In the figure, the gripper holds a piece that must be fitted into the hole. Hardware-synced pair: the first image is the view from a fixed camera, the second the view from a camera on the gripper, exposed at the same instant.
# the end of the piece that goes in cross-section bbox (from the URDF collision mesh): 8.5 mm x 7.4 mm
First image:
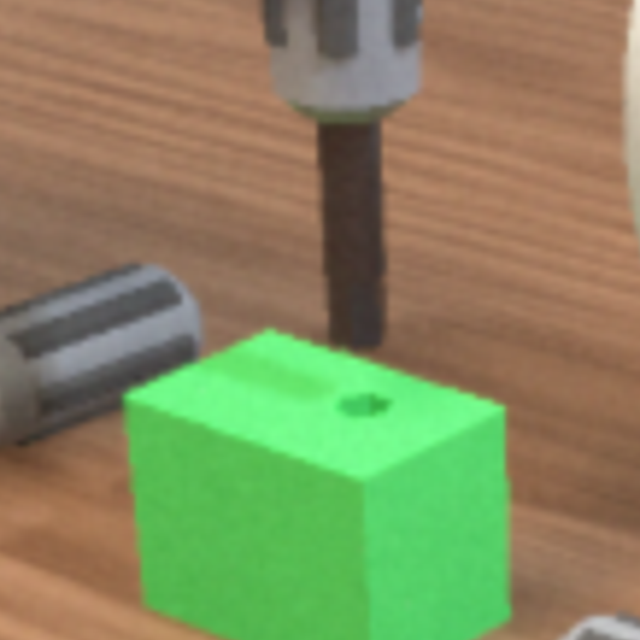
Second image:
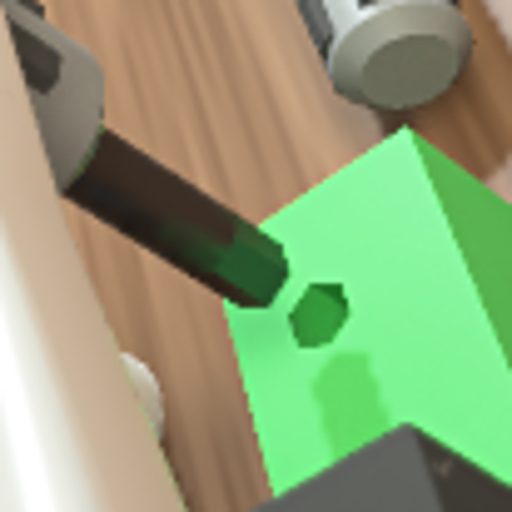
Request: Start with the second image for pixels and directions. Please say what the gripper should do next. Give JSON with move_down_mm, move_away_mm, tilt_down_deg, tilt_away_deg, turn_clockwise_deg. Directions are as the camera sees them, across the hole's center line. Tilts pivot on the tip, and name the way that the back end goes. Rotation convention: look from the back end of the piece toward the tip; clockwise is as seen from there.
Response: {"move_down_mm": 0.1, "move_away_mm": 0.1, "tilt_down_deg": 0, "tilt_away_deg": 0, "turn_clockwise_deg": 0}
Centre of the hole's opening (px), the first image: [362, 405]
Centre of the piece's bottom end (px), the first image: [358, 340]
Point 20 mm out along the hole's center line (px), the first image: [356, 270]
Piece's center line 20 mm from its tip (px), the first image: [352, 201]
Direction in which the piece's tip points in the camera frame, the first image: [0.00, 0.85, 0.53]
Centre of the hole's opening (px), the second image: [319, 314]
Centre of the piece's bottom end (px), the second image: [264, 278]
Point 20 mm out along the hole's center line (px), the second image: [201, 238]
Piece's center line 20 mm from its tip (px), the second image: [140, 198]
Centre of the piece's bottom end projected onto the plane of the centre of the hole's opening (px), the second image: [320, 314]
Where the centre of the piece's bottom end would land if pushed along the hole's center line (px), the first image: [362, 406]
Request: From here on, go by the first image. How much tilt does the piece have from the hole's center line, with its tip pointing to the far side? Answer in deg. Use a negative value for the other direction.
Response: 0
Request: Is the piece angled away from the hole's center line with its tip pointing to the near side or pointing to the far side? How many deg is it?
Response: 0°
